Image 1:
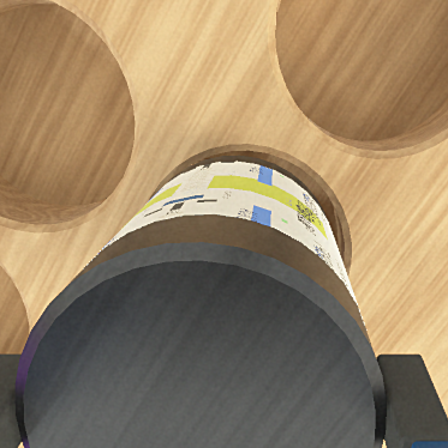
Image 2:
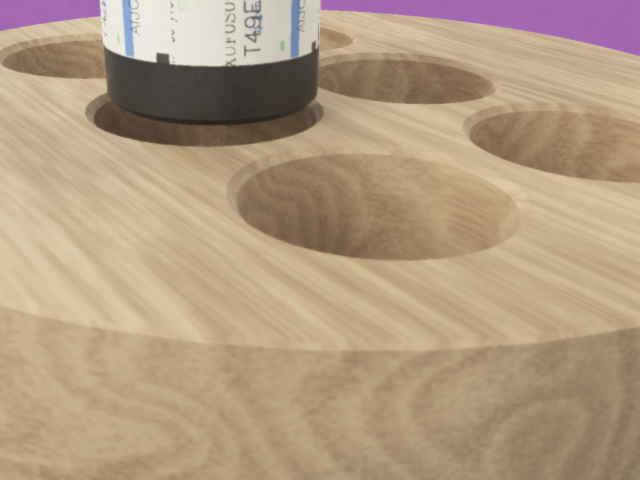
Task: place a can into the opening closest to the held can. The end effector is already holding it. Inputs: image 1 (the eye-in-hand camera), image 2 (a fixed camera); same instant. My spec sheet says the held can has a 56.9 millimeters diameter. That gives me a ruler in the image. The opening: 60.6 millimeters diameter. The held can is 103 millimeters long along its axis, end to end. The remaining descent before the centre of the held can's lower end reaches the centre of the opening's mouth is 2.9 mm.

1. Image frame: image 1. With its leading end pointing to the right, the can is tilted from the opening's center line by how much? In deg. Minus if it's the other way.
0

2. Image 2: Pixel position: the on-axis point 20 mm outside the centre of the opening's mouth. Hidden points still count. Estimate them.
(205, 34)

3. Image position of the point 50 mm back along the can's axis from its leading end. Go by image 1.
(225, 311)

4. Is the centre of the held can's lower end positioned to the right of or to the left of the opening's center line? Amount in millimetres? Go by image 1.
Left, 2 mm

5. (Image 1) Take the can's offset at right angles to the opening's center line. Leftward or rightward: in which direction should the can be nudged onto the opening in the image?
Rightward

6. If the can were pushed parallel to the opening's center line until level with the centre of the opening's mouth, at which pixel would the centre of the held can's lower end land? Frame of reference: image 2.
(214, 106)

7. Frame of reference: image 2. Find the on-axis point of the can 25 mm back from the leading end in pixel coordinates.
(212, 3)

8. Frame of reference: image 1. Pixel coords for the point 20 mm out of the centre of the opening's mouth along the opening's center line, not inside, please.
(241, 275)

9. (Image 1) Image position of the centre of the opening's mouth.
(244, 256)

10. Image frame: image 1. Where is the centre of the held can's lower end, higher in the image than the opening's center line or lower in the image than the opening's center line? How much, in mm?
Higher, 1 mm

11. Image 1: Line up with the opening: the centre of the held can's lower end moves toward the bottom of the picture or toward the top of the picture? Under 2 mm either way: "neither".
neither

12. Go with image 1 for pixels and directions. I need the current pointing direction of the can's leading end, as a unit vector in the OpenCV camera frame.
[0.00, -0.42, 0.91]

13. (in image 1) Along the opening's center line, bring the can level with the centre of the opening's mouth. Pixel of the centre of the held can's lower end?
(237, 251)

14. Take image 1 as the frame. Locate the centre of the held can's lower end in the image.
(237, 254)

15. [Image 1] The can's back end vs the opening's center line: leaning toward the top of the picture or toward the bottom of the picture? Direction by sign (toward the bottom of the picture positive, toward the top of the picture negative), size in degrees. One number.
0

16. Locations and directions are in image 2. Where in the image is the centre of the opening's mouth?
(206, 107)

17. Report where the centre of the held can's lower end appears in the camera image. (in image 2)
(214, 96)

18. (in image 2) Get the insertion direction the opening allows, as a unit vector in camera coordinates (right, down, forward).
[-0.04, 0.90, 0.43]
